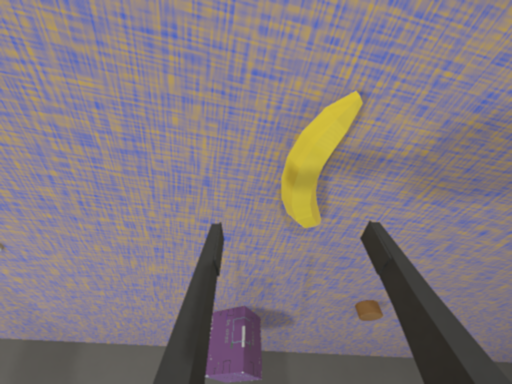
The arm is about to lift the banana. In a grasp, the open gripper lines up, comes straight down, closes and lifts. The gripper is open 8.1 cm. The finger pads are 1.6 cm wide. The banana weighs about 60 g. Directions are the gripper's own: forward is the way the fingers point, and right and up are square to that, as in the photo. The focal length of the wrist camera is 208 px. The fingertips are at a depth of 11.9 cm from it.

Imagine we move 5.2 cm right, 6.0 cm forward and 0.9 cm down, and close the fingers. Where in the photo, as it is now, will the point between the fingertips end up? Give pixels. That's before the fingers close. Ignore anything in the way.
(345, 178)

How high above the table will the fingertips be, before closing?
1.5 cm

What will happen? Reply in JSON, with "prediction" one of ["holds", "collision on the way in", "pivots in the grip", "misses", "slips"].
{"prediction": "collision on the way in"}
